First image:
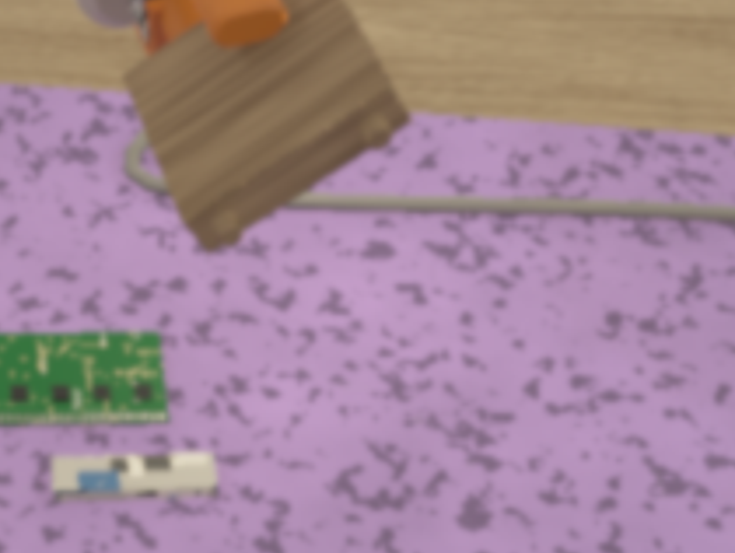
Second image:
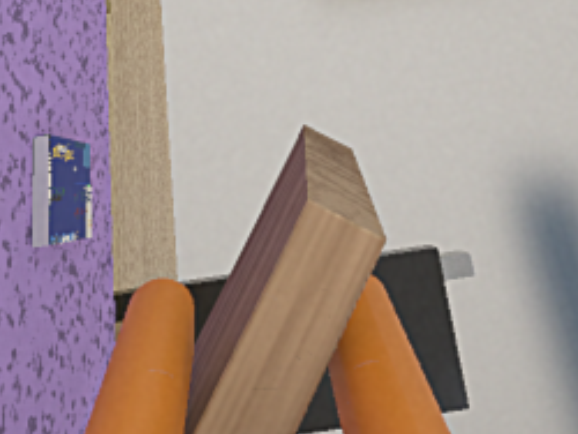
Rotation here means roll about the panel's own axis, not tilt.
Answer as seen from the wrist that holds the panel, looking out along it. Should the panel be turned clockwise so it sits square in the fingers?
no
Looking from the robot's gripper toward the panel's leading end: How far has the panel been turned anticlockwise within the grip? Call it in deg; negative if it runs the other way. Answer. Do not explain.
-26.6
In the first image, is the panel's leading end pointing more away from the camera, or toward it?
toward
